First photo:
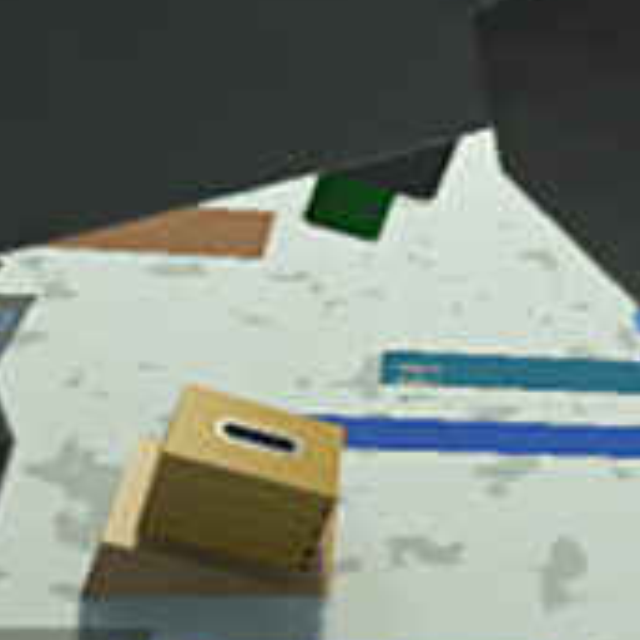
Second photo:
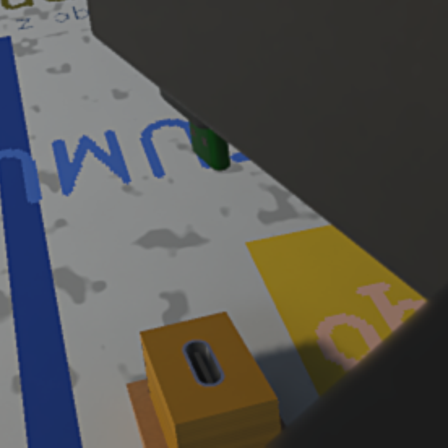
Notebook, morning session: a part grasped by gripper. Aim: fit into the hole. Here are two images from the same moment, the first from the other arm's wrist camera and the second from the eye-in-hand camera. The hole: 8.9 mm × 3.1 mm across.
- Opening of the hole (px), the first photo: [259, 438]
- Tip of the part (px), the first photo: [339, 229]
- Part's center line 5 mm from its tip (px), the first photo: [356, 187]
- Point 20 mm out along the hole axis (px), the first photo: [318, 289]
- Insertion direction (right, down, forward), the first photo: [-0.40, 0.86, 0.31]
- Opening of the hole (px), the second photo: [202, 362]
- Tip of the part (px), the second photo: [211, 159]
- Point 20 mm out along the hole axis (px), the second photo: [185, 231]
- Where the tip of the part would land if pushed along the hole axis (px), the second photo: [235, 358]
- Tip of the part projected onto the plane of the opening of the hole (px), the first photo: [247, 459]
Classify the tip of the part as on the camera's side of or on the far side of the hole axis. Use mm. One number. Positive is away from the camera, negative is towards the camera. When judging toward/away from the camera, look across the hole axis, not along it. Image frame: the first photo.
-4.4
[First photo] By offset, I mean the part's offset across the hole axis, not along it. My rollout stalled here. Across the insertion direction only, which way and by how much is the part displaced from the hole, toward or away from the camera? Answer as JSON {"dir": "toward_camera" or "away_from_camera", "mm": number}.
{"dir": "toward_camera", "mm": 4.4}
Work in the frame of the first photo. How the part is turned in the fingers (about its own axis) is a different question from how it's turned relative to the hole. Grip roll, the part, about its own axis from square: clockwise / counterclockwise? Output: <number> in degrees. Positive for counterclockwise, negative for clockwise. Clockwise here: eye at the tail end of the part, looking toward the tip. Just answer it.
-24
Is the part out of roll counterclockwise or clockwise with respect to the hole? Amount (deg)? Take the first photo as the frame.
Counterclockwise, 5 deg
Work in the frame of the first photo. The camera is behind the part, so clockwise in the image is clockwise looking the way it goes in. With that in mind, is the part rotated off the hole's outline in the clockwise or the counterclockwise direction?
It's rotated off in the counterclockwise direction.
